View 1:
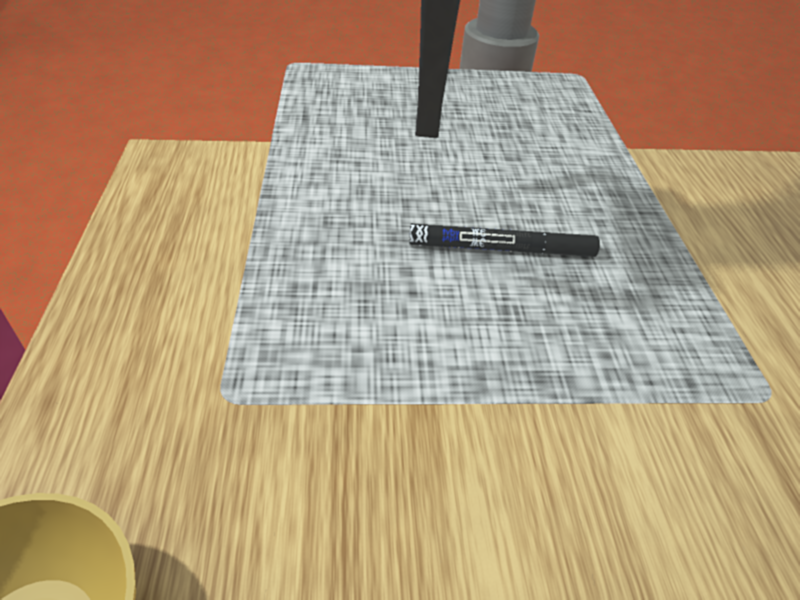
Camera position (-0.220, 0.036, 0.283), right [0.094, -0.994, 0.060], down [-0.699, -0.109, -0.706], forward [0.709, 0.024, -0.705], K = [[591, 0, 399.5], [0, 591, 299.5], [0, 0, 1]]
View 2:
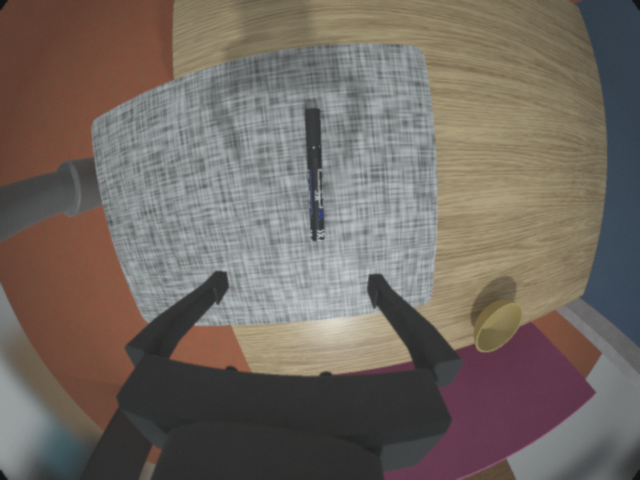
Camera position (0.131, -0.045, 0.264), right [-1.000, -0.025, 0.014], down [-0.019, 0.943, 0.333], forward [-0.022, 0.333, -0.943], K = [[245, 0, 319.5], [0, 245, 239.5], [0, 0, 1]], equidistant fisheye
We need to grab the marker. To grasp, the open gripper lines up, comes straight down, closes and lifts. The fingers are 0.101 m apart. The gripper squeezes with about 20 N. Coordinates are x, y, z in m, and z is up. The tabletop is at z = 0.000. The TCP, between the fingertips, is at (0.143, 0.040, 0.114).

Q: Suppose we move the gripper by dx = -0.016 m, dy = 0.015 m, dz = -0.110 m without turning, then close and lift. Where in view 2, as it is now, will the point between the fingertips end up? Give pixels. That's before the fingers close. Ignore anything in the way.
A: (318, 246)

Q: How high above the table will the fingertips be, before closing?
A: 0.004 m

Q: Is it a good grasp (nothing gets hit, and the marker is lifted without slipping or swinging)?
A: No.

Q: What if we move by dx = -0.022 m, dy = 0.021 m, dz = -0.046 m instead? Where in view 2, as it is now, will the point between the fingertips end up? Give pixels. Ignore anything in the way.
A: (325, 278)

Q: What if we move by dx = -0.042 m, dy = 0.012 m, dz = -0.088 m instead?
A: (342, 251)

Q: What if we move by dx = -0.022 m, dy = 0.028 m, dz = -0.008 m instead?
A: (326, 308)

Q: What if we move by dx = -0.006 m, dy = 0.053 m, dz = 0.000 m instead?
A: (305, 337)
